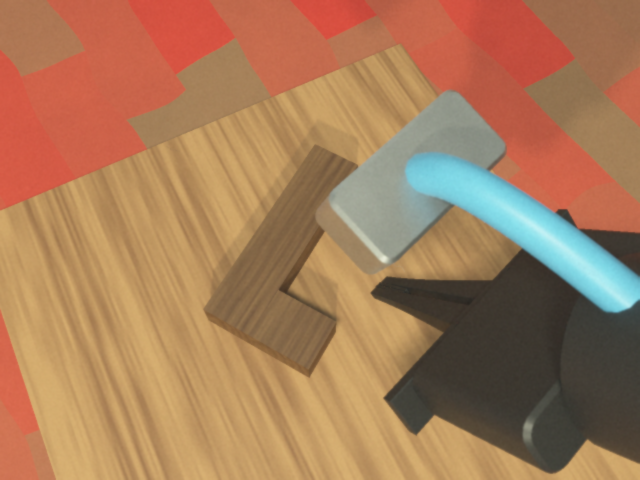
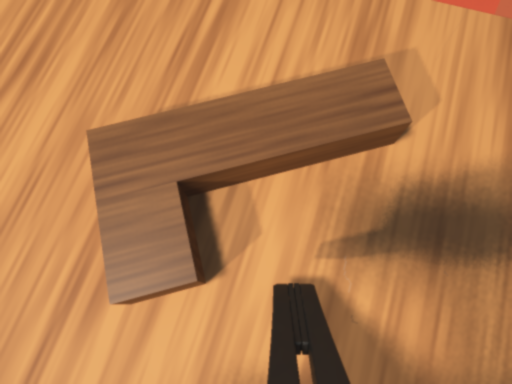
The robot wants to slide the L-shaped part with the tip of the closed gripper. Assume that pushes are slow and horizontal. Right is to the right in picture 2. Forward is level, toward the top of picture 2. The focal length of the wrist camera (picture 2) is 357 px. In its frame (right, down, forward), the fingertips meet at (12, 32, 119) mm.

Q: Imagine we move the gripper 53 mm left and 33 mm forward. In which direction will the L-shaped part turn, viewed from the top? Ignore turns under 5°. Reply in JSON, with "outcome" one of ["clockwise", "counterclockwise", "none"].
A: {"outcome": "clockwise"}
